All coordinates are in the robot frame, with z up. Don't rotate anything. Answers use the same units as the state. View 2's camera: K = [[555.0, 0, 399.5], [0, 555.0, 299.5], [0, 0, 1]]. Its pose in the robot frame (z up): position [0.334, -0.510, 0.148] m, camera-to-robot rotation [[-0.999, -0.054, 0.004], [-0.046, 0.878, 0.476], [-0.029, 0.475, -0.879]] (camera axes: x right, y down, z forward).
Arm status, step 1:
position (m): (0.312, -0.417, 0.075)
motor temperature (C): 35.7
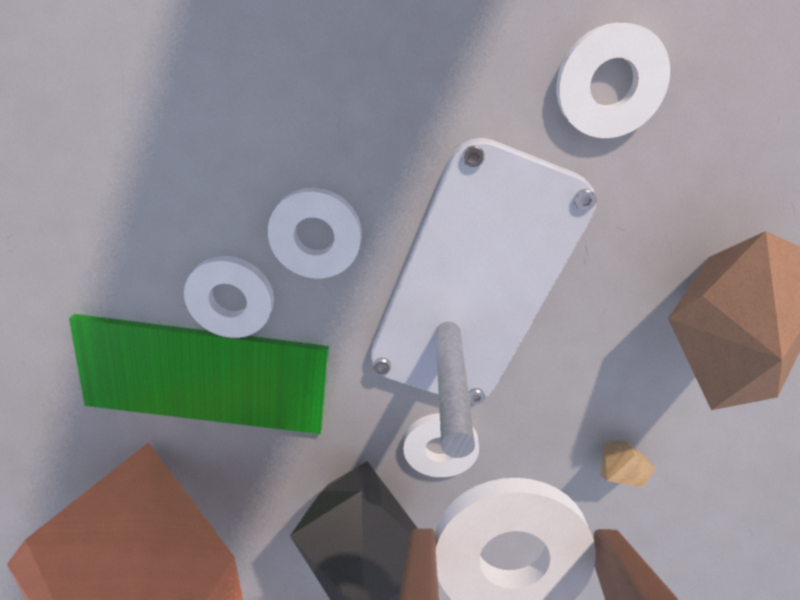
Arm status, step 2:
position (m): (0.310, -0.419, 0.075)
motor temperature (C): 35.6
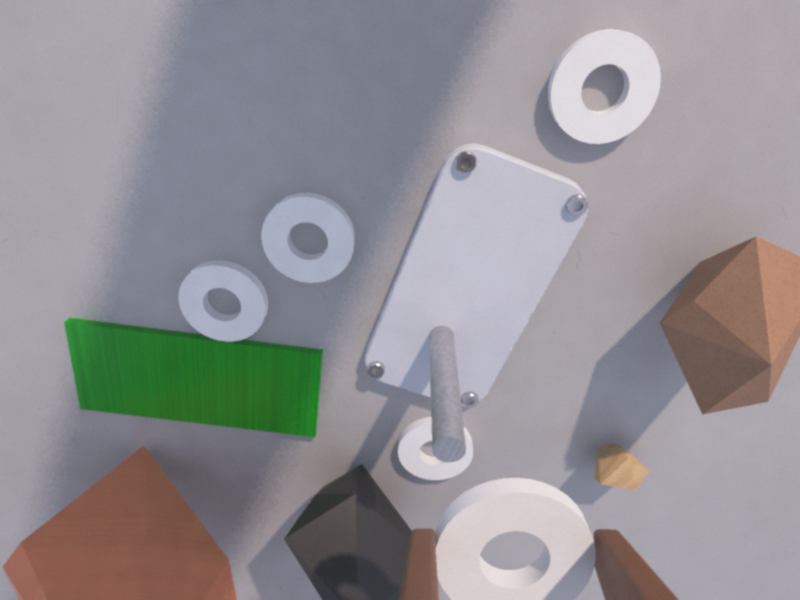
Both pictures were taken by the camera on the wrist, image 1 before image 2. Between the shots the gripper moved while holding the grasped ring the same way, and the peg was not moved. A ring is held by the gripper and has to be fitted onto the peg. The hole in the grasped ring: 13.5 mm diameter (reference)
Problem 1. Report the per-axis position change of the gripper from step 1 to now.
(-0.002, -0.002, 0.000)
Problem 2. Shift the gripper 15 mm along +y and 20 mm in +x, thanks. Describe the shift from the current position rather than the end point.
(0.020, 0.015, 0.000)
